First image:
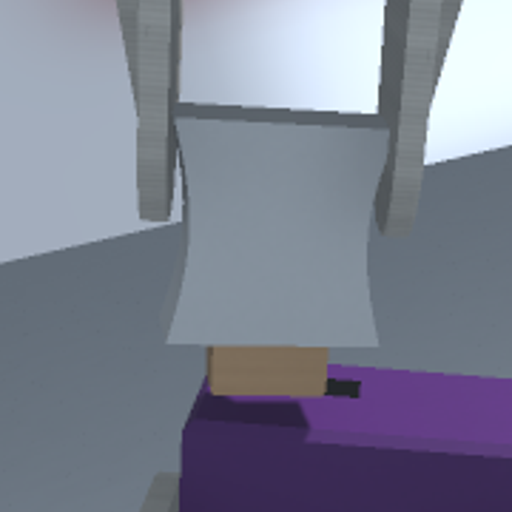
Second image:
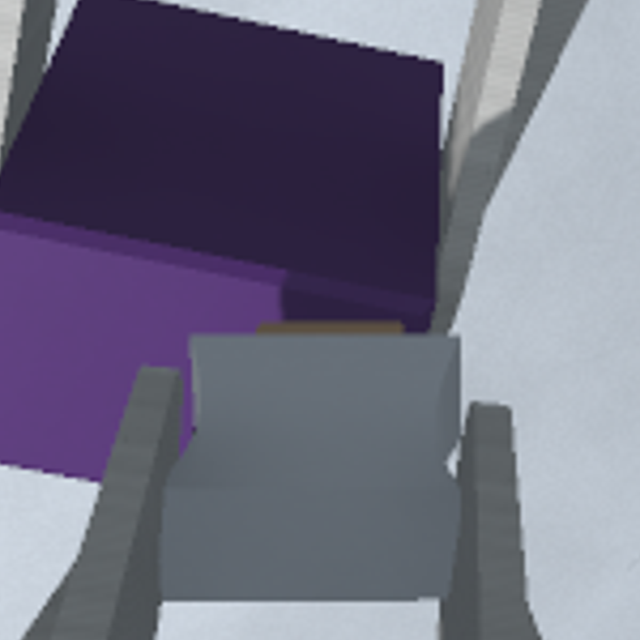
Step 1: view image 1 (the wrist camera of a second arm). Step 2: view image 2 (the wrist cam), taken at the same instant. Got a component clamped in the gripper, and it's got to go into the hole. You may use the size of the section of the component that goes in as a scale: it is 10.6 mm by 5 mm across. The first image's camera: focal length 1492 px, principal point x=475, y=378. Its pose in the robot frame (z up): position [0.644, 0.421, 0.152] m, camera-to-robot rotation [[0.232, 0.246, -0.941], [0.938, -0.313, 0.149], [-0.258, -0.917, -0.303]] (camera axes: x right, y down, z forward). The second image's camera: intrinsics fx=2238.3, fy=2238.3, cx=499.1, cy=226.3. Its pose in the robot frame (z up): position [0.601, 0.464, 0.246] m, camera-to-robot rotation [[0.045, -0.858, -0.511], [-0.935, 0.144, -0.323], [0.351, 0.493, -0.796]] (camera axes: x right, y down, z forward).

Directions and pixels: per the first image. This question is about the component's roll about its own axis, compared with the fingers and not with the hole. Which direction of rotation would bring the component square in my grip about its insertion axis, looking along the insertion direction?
Clockwise
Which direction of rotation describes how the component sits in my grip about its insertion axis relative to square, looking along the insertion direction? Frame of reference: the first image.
Counterclockwise
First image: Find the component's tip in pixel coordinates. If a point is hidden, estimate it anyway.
x=265, y=387
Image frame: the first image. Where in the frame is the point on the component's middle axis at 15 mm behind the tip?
x=274, y=232
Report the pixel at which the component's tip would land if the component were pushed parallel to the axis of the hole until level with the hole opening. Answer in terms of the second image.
x=333, y=333
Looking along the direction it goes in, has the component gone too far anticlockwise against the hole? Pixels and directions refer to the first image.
Yes
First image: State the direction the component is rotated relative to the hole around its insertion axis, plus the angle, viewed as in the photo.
counterclockwise, 13°
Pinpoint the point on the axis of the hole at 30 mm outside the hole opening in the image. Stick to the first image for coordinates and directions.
x=325, y=85
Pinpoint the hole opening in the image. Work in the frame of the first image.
x=305, y=385
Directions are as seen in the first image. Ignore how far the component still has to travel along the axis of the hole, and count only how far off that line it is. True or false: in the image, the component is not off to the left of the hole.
False
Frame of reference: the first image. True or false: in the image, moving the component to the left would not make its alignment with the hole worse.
False
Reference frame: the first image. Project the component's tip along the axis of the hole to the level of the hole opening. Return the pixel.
x=263, y=413
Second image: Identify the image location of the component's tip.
x=331, y=350
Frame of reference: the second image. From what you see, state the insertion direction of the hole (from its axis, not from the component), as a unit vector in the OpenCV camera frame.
[-0.01, -0.44, 0.90]
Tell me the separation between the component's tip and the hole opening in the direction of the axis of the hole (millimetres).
3 mm
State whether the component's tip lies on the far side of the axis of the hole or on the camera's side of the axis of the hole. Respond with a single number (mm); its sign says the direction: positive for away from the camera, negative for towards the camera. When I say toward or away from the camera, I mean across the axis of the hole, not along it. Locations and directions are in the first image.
-9
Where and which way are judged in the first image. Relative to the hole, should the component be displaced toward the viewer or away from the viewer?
Away from the viewer
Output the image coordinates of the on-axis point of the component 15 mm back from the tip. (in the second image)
x=319, y=457
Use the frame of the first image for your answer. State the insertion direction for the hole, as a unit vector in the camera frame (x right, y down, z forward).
[-0.10, 0.94, 0.31]
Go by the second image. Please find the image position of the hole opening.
x=267, y=428
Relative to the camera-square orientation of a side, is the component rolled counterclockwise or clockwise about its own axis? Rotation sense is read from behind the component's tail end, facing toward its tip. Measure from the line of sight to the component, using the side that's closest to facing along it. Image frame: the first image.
counterclockwise
